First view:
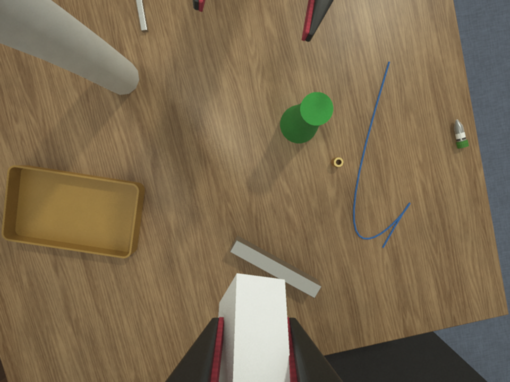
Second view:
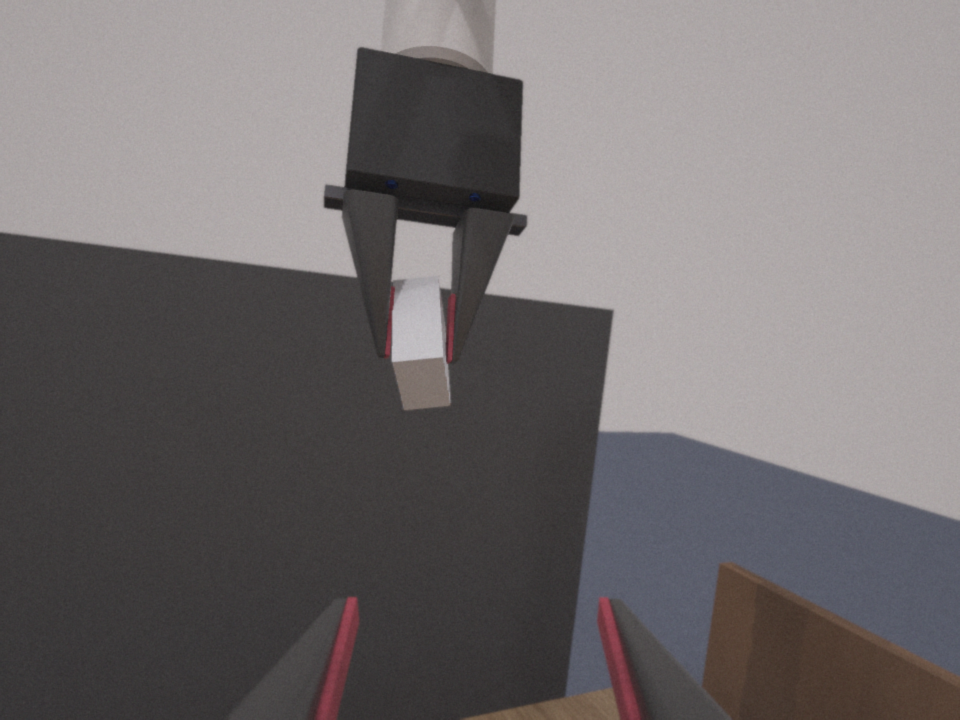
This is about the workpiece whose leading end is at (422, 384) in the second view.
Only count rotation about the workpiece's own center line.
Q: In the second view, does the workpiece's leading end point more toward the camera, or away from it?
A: Toward
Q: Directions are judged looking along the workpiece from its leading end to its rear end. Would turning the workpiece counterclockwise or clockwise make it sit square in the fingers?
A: Clockwise
